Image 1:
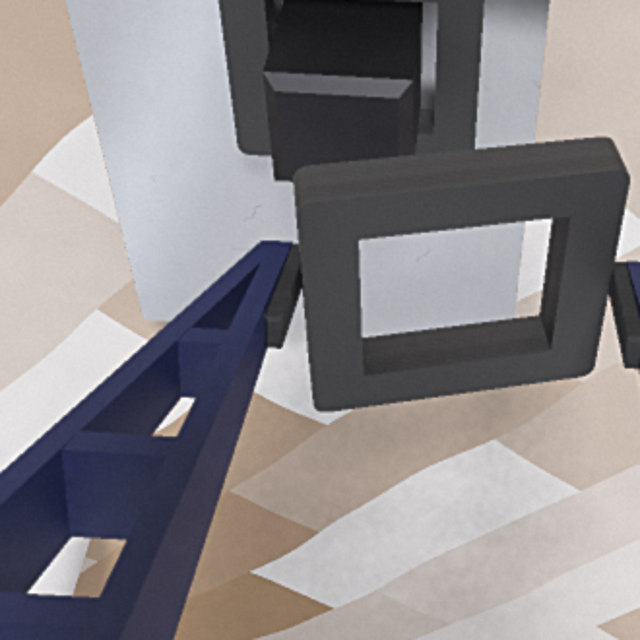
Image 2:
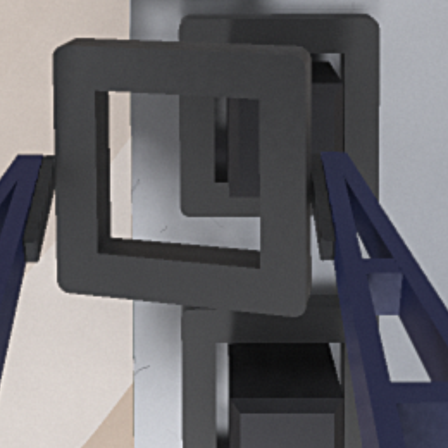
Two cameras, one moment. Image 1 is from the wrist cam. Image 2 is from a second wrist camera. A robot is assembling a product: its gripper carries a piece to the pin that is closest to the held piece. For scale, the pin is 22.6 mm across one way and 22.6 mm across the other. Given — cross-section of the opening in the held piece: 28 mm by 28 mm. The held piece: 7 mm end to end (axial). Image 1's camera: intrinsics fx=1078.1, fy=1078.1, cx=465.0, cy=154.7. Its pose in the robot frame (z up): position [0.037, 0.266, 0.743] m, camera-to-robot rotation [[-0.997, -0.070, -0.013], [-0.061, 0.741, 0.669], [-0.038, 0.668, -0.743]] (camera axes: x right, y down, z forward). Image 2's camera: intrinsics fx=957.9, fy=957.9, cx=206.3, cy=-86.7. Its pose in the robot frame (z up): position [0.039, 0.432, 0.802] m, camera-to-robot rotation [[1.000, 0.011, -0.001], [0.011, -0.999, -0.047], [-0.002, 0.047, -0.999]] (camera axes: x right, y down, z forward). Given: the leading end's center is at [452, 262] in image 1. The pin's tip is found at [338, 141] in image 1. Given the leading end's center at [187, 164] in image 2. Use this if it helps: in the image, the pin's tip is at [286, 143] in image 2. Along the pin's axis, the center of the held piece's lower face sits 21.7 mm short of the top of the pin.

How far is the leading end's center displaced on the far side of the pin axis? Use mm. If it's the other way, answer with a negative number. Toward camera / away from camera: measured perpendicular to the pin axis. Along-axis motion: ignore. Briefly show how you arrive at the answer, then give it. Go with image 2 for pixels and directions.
Image 2: leading end at [187, 164], pin at [286, 143]
Image 1: leading end at [452, 262], pin at [338, 141]
Let g be the gap along the axis, d the offset away from image 2's camera, and s the offset to the right in image 2
s ≈ -18.5 mm
In image 2 it looks -1.1 mm out along the axis: 0.29 g + 0.94 d + 0.16 s = -1.1
In image 1 it looks 14.1 mm out along the axis: 0.67 g - 0.71 d + 0.2 s = 14.1
Solving: g = 21.6 mm, d = -4.7 mm
Final answer: -4.7
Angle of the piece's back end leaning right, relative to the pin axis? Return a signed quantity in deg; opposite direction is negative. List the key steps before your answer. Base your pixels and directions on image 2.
Leading end at [187, 164]
10 mm back along its center line: [171, 184]
If it were straight, that would be at [185, 183]
The difference has a component of 14.3 px left
At about 6.17 px/mm, that's 14.3 / 6.17 = 2.3 mm
Its back end leans asin(2.3 / 10) = 13° that way, so its leading end points right
Final answer: -13
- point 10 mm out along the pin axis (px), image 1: [330, 185]
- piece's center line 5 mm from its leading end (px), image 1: [459, 288]
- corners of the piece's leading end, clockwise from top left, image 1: [291, 165], [616, 133], [580, 340], [309, 376]
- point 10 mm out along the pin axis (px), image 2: [291, 159]
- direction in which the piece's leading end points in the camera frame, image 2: [0.23, -0.06, 0.97]
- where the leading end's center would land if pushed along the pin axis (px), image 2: [189, 130]
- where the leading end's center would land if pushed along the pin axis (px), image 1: [459, 161]
